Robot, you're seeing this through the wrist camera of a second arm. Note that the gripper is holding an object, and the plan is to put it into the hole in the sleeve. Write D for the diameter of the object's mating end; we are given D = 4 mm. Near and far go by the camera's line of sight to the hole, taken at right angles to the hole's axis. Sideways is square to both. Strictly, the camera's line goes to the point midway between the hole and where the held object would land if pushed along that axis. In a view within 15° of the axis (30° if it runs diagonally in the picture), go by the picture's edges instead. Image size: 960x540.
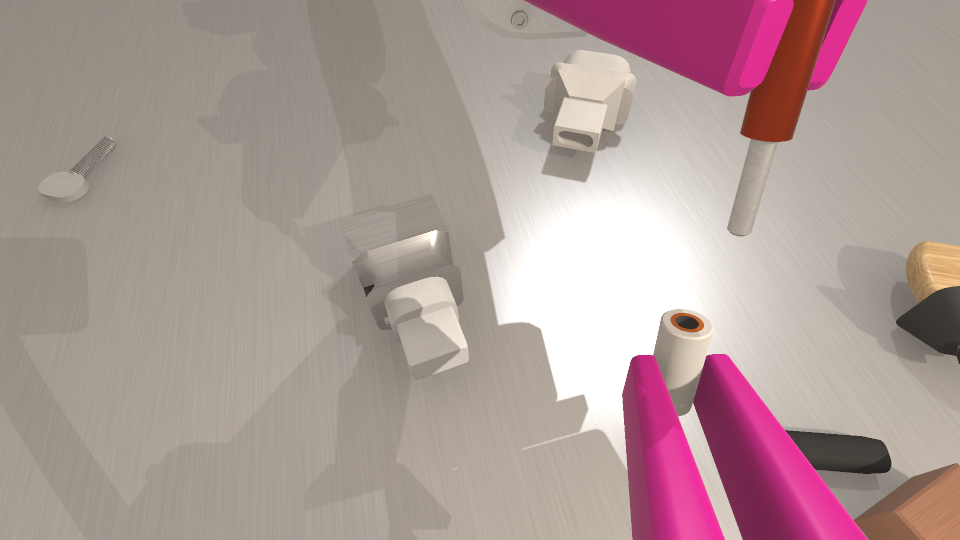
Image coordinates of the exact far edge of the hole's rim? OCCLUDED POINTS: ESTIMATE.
(688, 316)
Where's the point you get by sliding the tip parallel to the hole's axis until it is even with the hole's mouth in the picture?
(710, 332)
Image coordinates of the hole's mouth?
(687, 322)
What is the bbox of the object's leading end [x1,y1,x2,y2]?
[729, 229, 746, 236]
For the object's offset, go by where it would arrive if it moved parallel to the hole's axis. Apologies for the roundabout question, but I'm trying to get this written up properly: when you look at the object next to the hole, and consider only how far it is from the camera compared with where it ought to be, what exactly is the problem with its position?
It's too close to the camera
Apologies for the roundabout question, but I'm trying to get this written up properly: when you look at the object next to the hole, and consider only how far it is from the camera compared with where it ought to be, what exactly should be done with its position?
Move it farther from the camera
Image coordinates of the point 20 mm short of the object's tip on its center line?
(769, 122)
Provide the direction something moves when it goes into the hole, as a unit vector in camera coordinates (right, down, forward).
[0.02, 0.85, 0.53]
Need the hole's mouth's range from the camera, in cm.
11.5 cm
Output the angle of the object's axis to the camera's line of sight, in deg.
65
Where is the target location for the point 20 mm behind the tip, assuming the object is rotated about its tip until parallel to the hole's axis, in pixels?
(769, 122)
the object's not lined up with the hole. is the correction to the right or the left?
to the left
